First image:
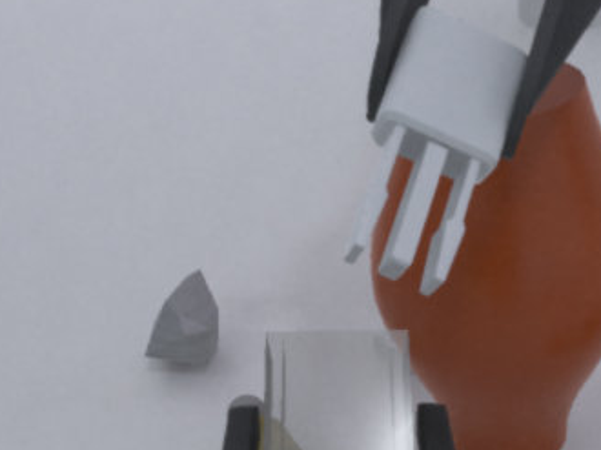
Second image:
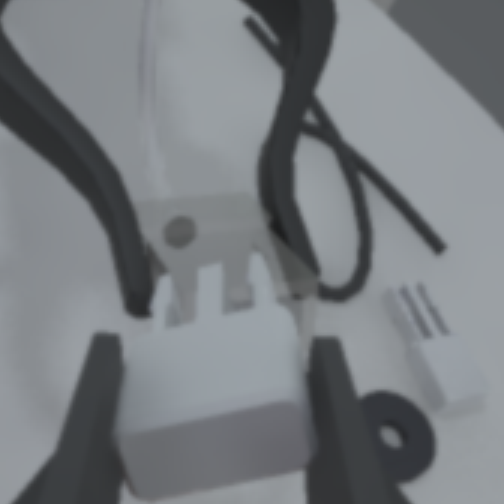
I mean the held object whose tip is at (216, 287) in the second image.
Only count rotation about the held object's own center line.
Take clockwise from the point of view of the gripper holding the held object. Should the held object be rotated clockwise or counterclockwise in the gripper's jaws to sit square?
Clockwise
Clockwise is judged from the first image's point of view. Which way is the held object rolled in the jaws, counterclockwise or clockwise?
Clockwise
